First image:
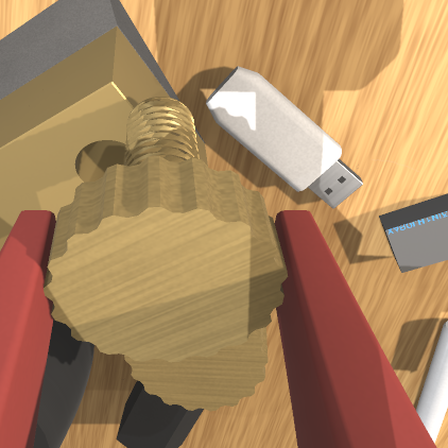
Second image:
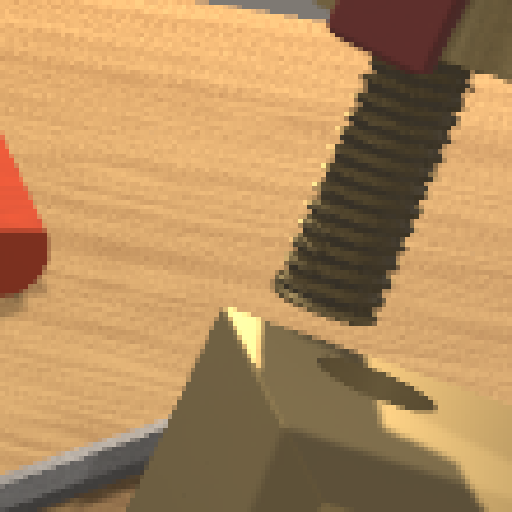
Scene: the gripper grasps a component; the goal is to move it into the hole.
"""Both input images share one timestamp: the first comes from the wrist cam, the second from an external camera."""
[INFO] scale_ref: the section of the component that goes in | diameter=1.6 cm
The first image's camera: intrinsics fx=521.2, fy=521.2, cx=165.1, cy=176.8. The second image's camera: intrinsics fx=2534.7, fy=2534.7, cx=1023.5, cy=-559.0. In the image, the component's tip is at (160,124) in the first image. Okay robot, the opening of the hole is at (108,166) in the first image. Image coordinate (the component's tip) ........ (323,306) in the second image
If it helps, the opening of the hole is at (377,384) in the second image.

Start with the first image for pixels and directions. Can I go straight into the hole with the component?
No. Tilt the component's rear end 2° away from the viewer, pivoting on its tip. Shift the component 12 mm to the left and 16 mm away from the viewer. Then push it straight in.
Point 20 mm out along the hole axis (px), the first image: (104,223)
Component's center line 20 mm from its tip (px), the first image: (162,179)
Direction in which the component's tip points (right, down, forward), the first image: [-0.03, -0.63, 0.77]
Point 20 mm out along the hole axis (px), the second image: (444,238)
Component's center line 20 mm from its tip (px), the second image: (382,165)
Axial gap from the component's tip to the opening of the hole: 3 mm
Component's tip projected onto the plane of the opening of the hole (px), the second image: (312,329)
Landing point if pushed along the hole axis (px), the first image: (160,116)
